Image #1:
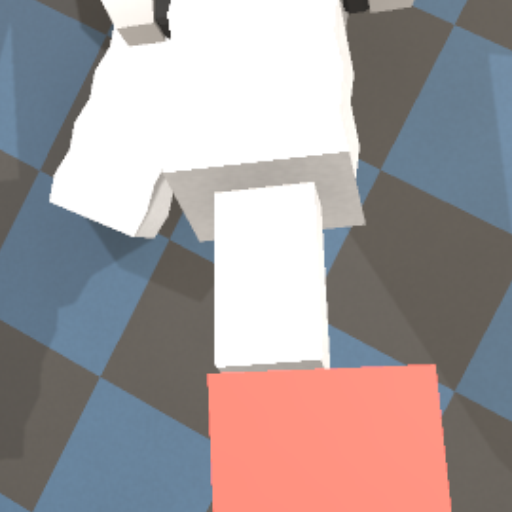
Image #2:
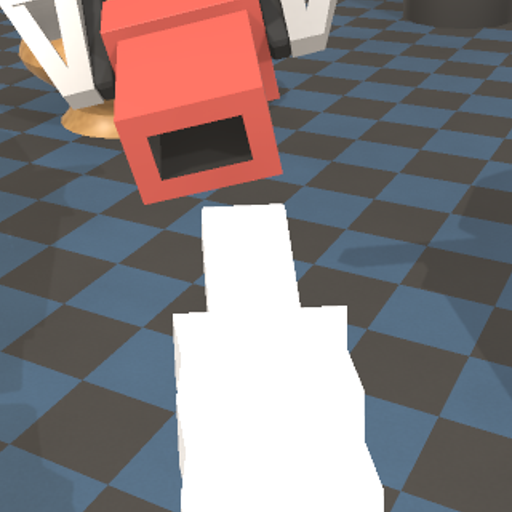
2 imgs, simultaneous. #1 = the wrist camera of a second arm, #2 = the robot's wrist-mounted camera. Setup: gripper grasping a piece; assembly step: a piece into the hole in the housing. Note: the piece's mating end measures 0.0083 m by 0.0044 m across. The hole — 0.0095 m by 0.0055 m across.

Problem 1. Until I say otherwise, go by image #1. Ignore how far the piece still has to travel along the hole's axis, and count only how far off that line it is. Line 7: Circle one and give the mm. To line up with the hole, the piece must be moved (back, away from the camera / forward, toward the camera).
Forward, toward the camera, 8 mm
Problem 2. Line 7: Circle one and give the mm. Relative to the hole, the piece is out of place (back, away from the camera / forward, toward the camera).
Back, away from the camera, 8 mm
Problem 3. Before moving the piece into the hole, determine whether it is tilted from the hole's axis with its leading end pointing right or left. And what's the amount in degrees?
2 degrees left
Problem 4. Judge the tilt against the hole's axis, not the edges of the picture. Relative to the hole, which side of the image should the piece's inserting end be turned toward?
Right
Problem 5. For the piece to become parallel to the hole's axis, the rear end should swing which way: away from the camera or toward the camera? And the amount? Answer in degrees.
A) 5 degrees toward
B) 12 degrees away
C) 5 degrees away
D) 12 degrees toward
D
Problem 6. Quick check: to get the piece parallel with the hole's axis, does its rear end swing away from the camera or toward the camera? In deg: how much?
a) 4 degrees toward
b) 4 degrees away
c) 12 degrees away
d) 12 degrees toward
d
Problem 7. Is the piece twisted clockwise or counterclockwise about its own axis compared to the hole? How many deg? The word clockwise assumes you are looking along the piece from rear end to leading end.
13 degrees clockwise
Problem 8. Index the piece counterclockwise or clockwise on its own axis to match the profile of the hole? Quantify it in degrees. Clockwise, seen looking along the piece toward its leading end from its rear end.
13 degrees counterclockwise
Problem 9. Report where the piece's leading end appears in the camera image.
(273, 372)
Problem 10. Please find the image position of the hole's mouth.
(313, 380)
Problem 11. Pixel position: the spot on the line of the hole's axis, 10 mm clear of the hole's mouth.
(304, 239)
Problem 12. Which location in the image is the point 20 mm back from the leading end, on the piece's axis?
(267, 151)
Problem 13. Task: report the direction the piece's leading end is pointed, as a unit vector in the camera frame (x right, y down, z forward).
[0.00, 0.87, -0.50]
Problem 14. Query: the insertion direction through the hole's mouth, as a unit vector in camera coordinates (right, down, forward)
[0.04, 0.95, -0.31]
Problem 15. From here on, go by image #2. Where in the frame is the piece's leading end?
(242, 218)
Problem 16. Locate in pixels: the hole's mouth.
(200, 148)
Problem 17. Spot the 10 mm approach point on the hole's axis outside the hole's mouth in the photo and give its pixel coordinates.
(206, 212)
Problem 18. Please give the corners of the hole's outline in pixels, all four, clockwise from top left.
(146, 137), (242, 114), (253, 159), (161, 180)
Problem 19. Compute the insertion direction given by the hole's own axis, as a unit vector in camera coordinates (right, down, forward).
[-0.05, -0.62, 0.78]
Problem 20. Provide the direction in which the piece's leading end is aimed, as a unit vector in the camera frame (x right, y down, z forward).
[-0.05, -0.77, 0.64]
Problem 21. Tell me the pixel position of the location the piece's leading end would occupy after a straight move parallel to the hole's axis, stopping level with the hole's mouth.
(240, 207)
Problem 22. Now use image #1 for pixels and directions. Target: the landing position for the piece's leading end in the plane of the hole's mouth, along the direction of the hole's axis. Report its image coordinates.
(274, 395)
